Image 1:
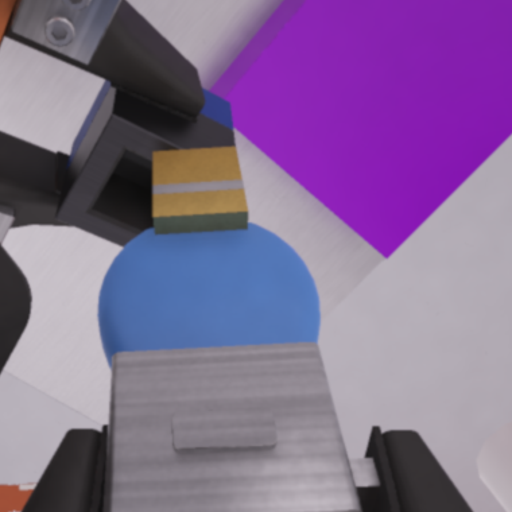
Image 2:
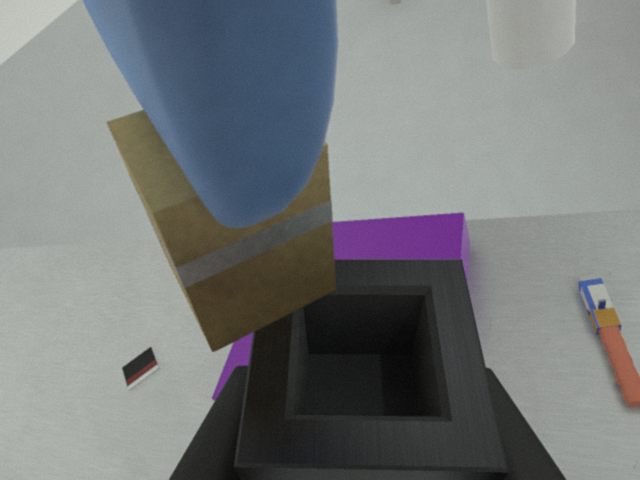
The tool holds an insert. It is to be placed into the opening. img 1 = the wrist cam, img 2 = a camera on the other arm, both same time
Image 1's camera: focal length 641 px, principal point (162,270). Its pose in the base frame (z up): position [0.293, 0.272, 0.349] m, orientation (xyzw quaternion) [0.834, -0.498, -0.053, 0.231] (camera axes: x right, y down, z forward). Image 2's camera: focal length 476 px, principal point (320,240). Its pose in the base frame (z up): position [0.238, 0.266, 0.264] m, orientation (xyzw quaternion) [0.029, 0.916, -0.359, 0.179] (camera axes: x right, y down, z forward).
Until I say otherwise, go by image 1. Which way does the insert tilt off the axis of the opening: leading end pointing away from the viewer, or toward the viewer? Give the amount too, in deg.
0°
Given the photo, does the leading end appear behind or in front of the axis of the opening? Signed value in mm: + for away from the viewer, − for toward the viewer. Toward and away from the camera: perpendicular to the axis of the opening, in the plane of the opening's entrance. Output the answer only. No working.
-12
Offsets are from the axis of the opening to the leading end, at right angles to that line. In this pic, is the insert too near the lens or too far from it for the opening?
Too near
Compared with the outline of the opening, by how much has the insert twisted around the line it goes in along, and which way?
Anticlockwise, 32°.
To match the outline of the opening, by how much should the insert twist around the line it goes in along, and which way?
Clockwise, 32°.
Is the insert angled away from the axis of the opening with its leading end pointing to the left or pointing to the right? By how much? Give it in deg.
Left, 2°
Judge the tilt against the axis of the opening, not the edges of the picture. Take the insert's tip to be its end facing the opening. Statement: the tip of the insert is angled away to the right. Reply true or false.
false
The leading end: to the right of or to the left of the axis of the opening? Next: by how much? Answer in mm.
Right, 11 mm
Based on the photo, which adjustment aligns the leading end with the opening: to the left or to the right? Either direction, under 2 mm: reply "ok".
Left
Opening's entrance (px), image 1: (144,198)
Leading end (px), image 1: (195,181)
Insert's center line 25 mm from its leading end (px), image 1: (202,258)
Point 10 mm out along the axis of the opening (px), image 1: (142,225)
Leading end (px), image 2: (249,278)
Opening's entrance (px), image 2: (365,346)
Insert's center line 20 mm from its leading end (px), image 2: (216,155)
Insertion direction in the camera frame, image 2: [0.04, 0.67, 0.74]
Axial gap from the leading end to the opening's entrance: 9 mm
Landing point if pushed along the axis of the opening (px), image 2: (259,317)
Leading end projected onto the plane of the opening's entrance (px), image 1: (194,157)
